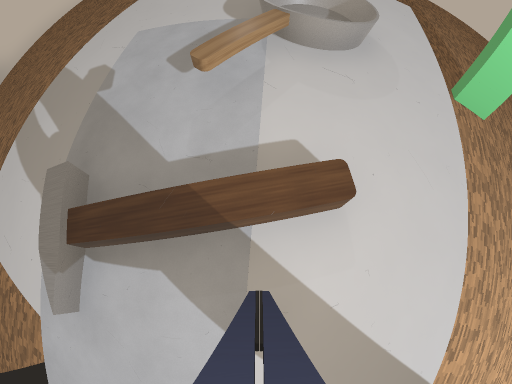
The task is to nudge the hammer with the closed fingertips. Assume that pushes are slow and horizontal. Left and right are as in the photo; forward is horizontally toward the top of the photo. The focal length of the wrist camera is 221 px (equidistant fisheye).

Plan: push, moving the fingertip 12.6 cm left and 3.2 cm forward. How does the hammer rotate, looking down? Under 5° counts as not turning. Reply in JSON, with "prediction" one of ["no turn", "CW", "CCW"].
{"prediction": "CCW"}

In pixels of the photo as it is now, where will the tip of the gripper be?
[89, 232]

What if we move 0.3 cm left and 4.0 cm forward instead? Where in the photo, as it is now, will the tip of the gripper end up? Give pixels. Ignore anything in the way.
[254, 228]

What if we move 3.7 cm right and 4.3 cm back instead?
[319, 358]

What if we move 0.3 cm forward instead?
[259, 290]
